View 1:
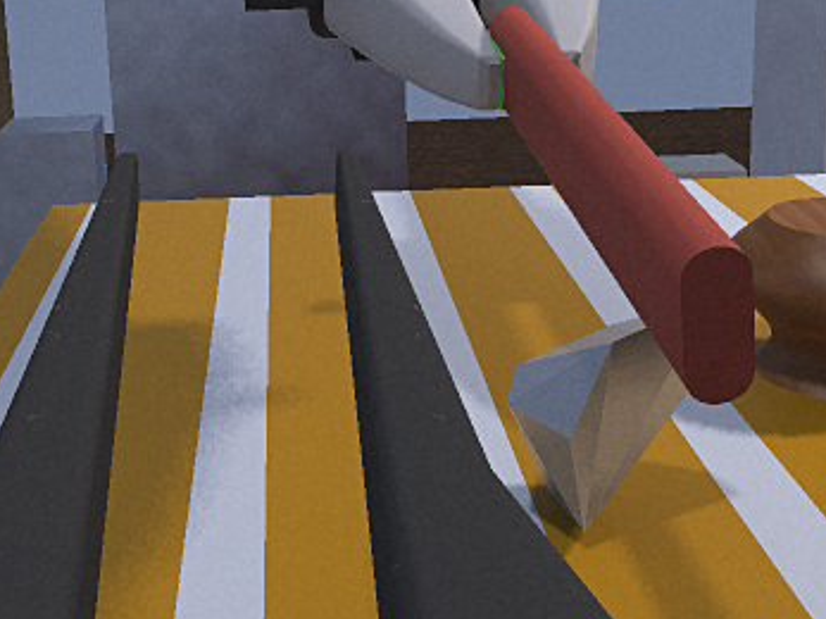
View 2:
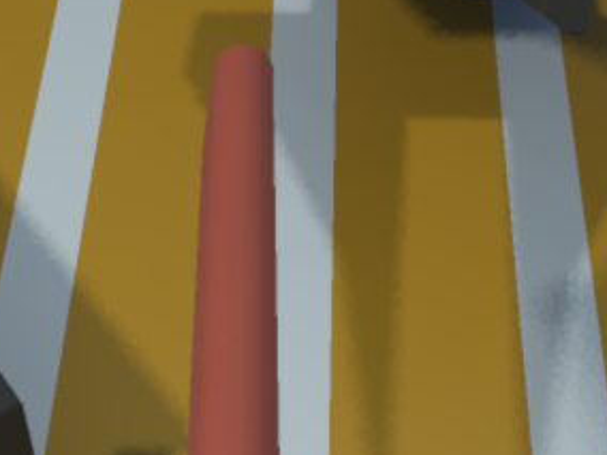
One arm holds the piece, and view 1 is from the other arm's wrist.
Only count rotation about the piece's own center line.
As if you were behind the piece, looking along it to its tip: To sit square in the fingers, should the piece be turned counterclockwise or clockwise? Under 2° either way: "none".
Counterclockwise

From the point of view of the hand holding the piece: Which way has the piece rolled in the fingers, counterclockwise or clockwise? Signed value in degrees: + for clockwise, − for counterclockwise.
6

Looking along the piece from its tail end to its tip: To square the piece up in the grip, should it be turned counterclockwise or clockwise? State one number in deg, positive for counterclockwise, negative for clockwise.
6

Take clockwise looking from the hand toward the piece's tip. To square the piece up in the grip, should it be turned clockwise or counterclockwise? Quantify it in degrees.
Counterclockwise, 6°
